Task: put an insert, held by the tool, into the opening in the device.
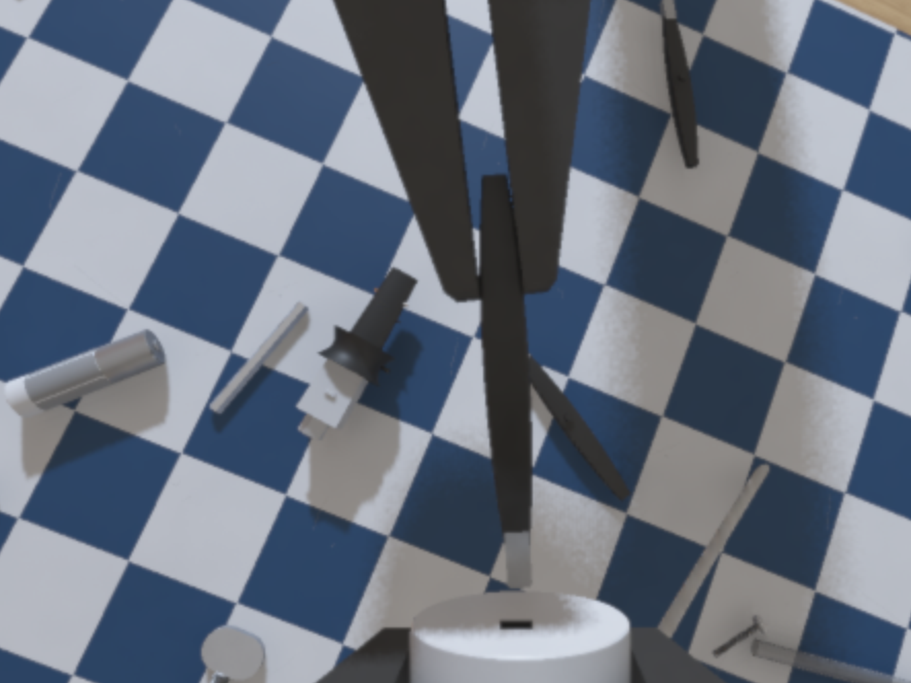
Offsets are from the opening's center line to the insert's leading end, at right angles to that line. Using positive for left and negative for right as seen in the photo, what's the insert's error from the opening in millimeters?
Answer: -0.7 mm
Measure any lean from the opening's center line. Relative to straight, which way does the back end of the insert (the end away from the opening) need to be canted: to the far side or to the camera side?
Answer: Far side
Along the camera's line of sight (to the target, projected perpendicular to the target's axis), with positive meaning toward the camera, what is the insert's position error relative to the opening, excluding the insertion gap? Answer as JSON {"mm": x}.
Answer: {"mm": -18.1}
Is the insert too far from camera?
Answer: Yes
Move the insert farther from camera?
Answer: No
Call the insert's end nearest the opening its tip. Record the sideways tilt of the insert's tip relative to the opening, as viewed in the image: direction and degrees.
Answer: Right, 4°
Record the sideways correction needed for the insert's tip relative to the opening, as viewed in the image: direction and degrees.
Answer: Left, 4°
